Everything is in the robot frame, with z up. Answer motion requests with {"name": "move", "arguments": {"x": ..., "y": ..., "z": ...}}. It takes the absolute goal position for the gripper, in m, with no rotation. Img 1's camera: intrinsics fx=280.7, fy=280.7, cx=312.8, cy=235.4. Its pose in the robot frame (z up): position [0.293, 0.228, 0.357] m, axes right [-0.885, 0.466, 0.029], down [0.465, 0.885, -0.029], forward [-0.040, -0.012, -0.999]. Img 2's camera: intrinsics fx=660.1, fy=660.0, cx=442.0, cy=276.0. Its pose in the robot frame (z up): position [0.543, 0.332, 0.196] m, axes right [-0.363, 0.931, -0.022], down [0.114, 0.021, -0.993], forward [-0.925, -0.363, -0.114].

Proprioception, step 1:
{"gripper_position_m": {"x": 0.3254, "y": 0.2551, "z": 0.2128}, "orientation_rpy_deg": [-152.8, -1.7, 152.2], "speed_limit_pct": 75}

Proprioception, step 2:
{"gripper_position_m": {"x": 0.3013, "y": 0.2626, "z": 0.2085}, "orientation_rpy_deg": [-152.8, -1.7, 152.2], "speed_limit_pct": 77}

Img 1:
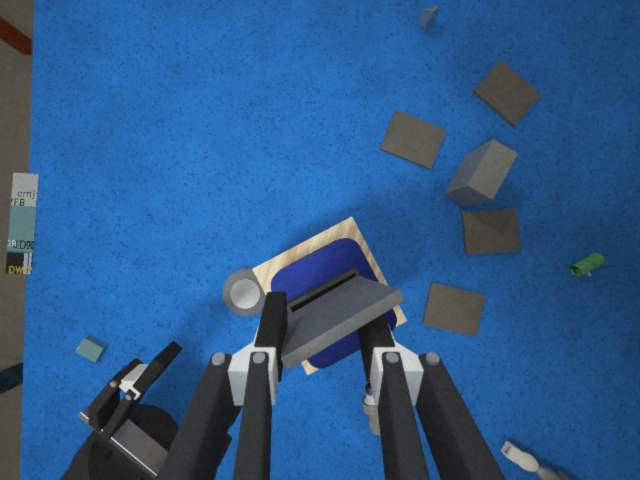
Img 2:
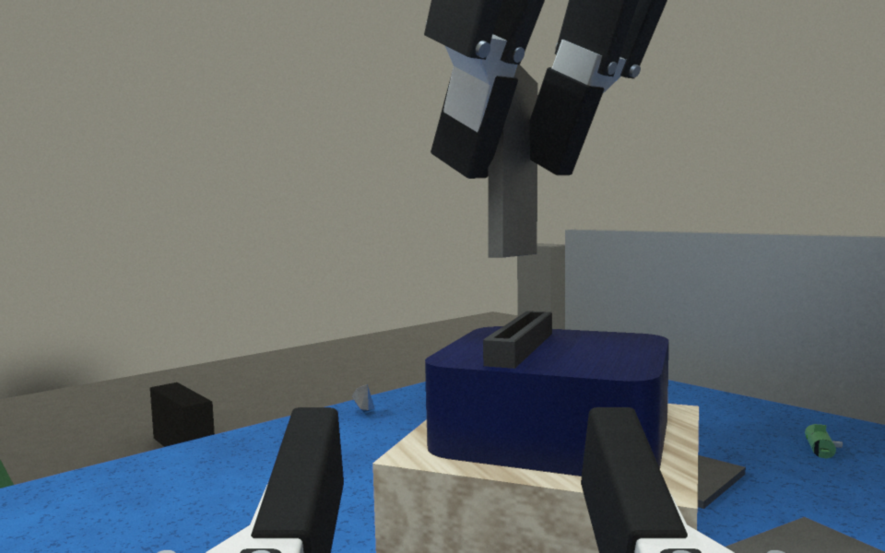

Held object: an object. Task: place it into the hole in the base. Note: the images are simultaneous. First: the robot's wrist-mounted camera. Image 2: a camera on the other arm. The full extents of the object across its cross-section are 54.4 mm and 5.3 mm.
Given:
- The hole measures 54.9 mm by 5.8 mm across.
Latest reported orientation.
[-152.8, -1.7, 152.2]
